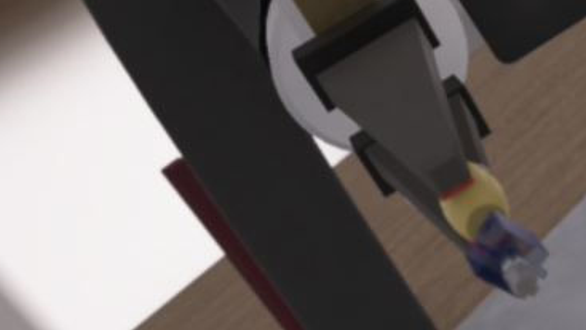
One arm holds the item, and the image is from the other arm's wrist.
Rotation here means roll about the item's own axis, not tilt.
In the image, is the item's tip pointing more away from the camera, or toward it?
Toward
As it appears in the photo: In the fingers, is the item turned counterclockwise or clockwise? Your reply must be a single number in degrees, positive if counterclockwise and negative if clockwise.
27
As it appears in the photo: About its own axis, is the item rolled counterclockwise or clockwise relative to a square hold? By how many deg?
27° counterclockwise
